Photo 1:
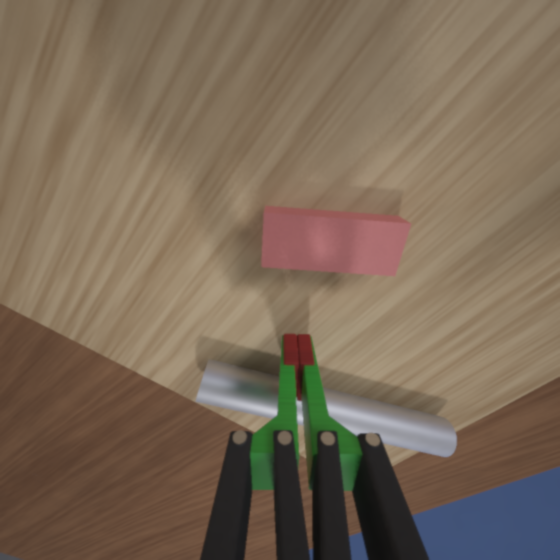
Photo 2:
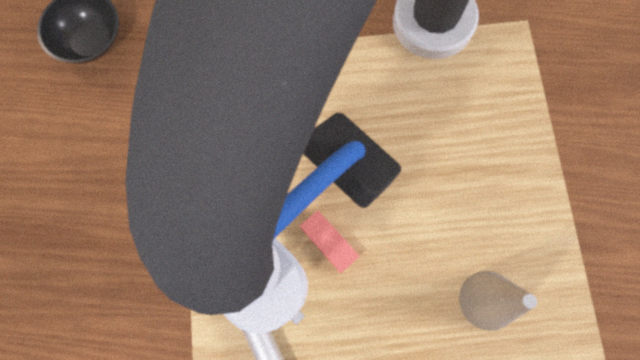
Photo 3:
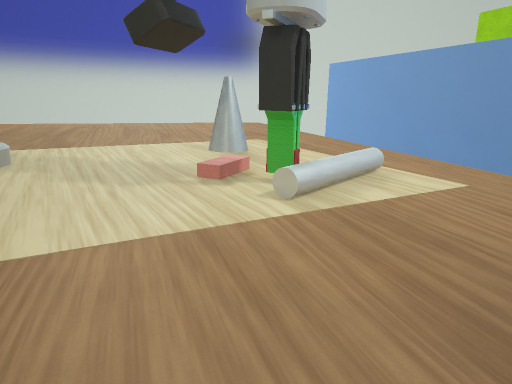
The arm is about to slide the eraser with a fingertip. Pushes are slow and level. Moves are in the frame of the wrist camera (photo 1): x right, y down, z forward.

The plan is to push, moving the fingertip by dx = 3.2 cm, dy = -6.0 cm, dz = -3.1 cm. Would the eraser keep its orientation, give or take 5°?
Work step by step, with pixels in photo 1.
The push goes from (295, 352) to (373, 233).
In photo 1, it goes mostly up.
The center of mass is at (330, 241).
The push's line passes right of the center of mass.
Pushing up, right of the center of mass, turns it counterclockwise.
Answer: No.

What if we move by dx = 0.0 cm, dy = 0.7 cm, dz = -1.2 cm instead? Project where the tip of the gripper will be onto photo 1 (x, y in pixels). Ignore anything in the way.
(297, 373)

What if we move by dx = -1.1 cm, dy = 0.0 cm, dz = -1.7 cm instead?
(275, 361)
